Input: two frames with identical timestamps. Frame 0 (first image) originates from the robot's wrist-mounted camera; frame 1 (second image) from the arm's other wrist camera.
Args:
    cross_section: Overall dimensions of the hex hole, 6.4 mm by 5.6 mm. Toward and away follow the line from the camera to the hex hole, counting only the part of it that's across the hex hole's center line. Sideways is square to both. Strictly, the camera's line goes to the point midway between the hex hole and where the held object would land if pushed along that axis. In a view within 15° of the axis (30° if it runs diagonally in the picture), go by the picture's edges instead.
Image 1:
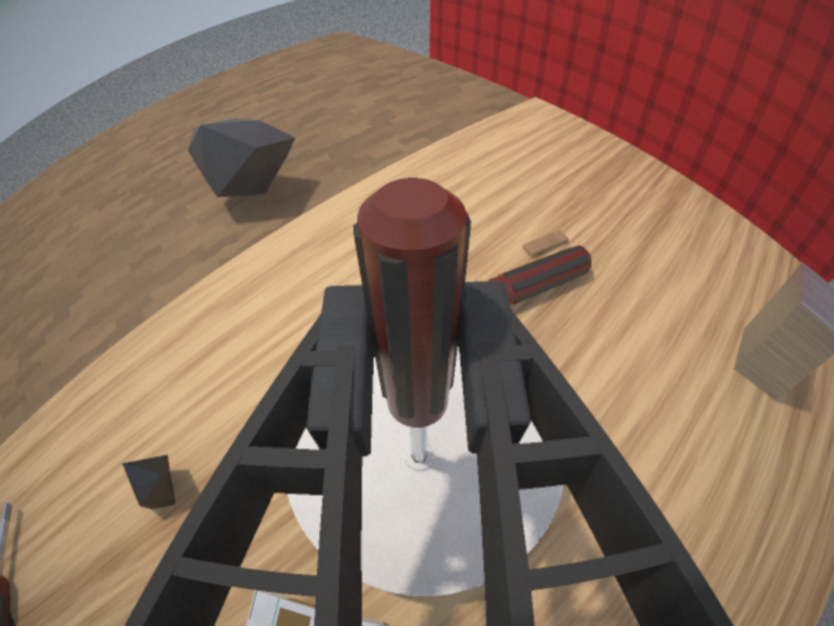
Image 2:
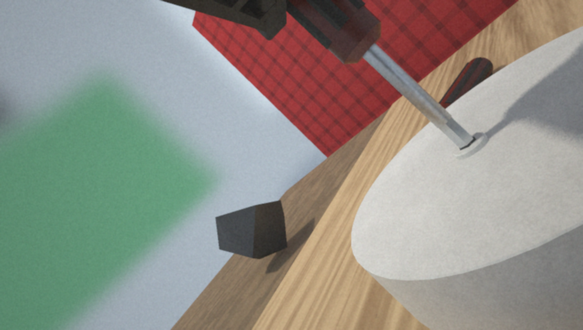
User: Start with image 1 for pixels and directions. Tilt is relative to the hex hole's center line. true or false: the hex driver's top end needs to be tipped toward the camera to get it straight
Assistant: true
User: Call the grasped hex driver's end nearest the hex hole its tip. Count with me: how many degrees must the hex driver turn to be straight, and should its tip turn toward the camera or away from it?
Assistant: 3 degrees, away from the camera.
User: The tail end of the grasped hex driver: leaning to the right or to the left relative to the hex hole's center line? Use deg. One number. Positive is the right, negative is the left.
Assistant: -1
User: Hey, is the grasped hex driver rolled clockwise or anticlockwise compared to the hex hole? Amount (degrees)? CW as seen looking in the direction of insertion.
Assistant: 0°
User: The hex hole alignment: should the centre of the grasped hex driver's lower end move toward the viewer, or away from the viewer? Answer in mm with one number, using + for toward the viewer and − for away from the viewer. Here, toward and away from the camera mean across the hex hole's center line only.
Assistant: 0.0
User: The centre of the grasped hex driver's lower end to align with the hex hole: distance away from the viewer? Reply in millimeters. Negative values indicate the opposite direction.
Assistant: 0.0
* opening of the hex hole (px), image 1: (419, 455)
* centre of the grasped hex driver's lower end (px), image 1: (419, 455)
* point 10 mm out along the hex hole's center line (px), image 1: (419, 447)
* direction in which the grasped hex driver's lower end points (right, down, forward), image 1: [0.02, 0.61, 0.79]
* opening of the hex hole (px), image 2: (467, 143)
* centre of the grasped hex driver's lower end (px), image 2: (466, 142)
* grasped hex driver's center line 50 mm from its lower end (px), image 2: (355, 37)
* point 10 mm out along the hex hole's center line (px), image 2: (445, 121)
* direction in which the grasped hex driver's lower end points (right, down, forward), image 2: [0.73, 0.69, 0.00]
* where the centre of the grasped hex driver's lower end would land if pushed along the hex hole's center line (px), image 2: (467, 143)
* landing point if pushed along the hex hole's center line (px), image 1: (419, 455)
